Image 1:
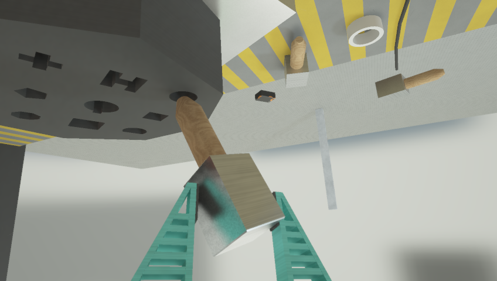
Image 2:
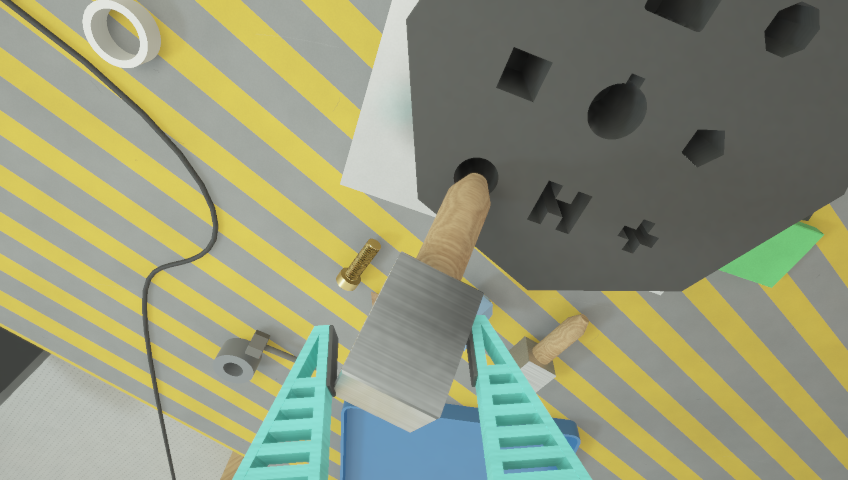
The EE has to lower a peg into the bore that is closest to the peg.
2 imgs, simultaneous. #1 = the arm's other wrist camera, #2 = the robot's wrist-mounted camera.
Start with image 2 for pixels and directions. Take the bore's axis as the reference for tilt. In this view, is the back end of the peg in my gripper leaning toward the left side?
Yes

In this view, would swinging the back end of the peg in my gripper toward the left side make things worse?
Yes

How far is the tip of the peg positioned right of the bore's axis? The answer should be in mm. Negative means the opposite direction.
0

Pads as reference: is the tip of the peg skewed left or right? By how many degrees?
24.9° right

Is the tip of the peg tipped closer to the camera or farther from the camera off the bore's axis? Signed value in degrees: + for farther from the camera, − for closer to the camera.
-18.8
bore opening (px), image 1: x=183, y=97
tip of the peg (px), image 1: x=183, y=100
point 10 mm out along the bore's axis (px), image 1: x=183, y=114
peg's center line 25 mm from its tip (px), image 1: x=200, y=136
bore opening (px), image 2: x=475, y=178
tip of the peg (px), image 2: x=476, y=181
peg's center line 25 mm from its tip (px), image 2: x=452, y=236
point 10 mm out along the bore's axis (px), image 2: x=476, y=191
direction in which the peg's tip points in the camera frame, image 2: [0.36, -0.76, 0.54]
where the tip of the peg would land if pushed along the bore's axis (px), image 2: x=476, y=178
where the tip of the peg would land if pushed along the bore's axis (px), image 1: x=183, y=97
